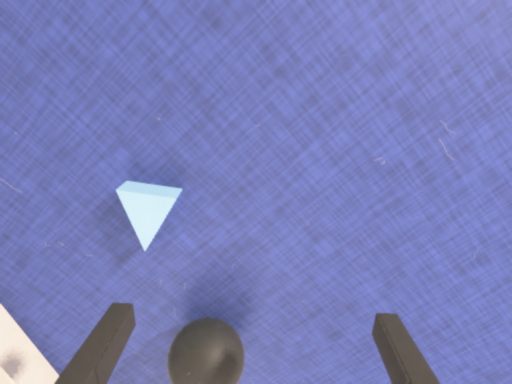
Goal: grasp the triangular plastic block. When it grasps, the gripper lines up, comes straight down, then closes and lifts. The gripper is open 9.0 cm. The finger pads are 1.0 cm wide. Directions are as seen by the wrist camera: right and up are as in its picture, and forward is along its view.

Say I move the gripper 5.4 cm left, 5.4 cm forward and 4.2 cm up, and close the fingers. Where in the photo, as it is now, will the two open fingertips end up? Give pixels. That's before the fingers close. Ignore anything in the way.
(73, 199) and (237, 205)

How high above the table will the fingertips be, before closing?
0.4 cm

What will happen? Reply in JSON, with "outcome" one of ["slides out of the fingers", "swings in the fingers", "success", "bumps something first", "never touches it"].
{"outcome": "success"}

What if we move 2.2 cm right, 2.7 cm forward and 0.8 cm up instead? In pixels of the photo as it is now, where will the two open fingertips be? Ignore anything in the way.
(205, 274) and (400, 281)

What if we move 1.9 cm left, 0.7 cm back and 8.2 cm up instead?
(72, 92) and (325, 100)

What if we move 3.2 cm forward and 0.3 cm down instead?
(159, 293) and (348, 301)
